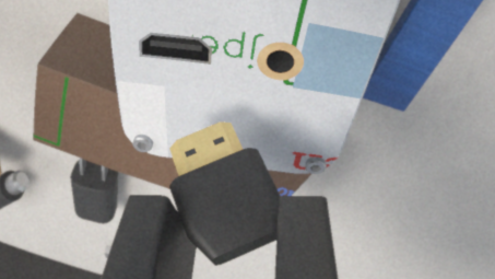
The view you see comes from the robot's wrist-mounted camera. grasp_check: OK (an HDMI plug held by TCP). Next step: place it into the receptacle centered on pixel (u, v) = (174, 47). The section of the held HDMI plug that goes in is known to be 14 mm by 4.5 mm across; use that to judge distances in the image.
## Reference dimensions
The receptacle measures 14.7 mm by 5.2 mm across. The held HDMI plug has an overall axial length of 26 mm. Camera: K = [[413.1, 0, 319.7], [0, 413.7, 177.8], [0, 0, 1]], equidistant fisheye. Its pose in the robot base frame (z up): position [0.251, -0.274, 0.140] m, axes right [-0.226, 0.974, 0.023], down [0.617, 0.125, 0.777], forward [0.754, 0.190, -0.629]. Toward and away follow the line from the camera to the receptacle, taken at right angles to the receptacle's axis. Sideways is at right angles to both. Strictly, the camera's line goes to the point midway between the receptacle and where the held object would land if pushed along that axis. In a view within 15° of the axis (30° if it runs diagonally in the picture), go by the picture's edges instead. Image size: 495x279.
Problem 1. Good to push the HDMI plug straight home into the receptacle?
Not yet. Swing the HDMI plug's back end 30° to the left and 3° nearer to the camera, pivoting on its leading end. Twist it 13° clockwise, as seen from its back end. Move the HDMI plug 10.9 mm to the left and 11.1 mm nearer to the camera. Then push it straight in.
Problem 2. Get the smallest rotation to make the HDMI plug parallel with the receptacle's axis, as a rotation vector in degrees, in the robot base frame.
[28, -9, 0]
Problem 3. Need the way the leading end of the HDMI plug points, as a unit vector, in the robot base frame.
[-0.16, -0.47, -0.87]
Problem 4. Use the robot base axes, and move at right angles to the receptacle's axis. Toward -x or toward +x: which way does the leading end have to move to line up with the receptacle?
-x
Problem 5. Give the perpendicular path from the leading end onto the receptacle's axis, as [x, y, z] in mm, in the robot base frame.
[-13.3, -8.0, 0.0]
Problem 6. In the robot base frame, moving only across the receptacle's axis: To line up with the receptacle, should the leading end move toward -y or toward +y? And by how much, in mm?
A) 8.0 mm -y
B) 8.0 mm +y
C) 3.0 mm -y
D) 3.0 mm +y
A
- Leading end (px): [200, 135]
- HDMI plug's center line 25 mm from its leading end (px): [245, 242]
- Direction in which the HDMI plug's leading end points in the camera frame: [-0.45, -0.83, 0.34]
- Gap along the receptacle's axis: 11.3 mm
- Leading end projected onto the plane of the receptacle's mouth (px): [208, 100]
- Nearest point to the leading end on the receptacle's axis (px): [160, 81]
